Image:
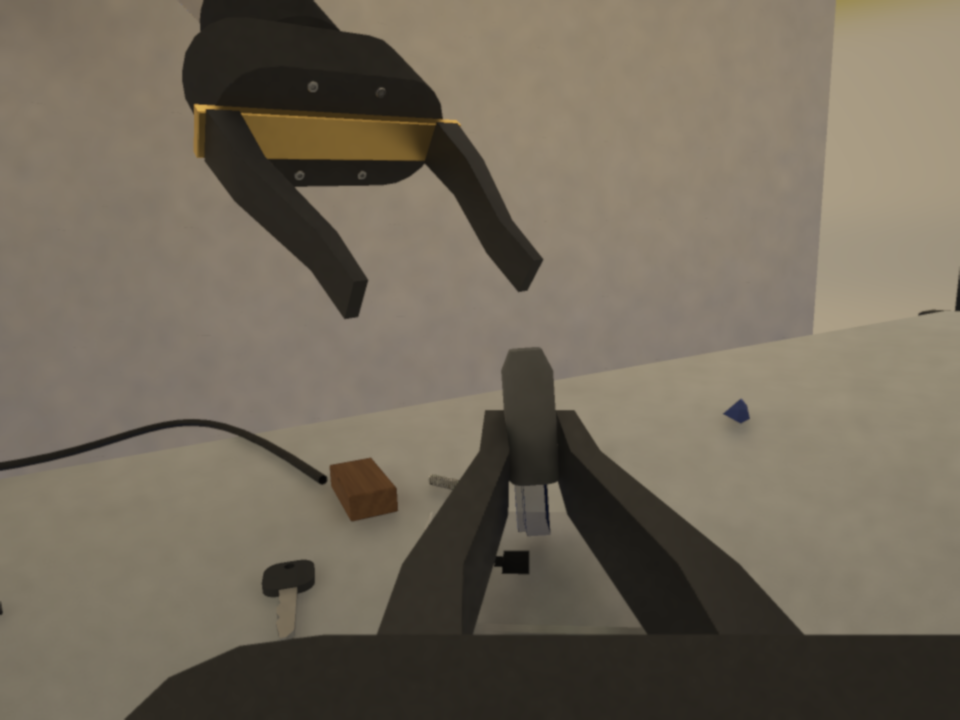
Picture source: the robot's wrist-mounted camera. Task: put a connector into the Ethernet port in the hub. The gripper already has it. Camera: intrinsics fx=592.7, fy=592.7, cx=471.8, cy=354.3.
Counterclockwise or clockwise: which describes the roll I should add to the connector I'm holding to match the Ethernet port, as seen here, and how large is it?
Clockwise, 5°.
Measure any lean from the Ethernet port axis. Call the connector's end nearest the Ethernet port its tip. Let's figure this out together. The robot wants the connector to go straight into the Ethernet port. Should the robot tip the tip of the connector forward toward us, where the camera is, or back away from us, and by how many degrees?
Back away from us, 5 degrees.
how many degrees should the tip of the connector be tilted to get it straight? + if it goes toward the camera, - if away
-5°
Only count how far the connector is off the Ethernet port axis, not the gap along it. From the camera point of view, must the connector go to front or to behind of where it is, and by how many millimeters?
To front, 9.7 mm
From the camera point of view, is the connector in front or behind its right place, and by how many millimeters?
Behind, 9.7 mm
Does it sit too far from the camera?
Yes.
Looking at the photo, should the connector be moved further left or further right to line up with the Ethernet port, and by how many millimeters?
Further left, 6.0 mm
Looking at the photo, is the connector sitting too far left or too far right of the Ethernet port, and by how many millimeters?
Too far right, 6.0 mm
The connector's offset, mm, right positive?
6.0 mm
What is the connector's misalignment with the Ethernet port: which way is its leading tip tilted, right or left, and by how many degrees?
Right, 3 degrees
